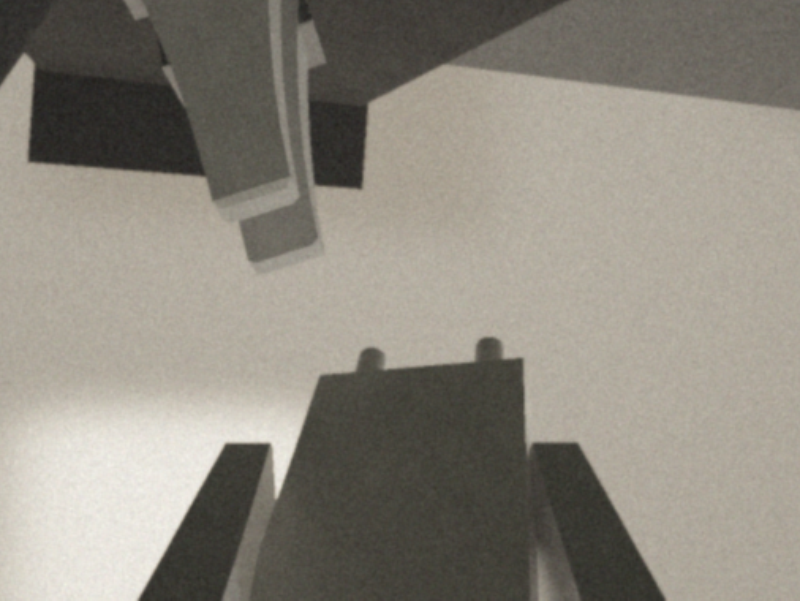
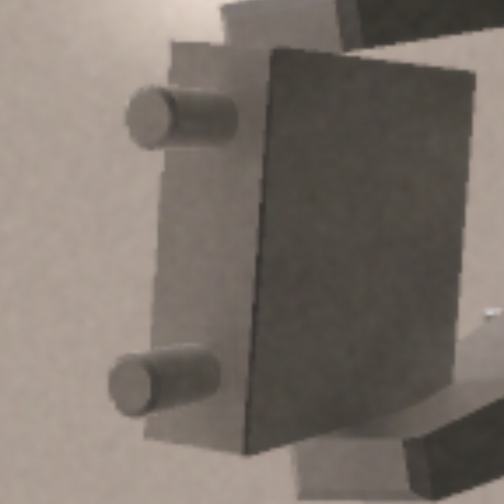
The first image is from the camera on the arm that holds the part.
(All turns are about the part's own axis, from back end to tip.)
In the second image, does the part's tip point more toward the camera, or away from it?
toward
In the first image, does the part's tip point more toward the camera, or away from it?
away
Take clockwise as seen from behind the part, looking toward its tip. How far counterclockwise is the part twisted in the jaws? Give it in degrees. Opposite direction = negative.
11
